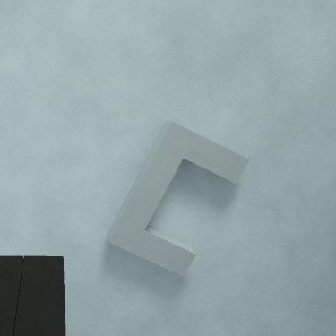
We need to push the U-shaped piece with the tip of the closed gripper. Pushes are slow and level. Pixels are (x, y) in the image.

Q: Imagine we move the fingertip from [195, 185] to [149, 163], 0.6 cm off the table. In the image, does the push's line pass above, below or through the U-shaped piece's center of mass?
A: Above it

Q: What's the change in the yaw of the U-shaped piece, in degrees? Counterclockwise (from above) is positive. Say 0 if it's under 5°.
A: 25
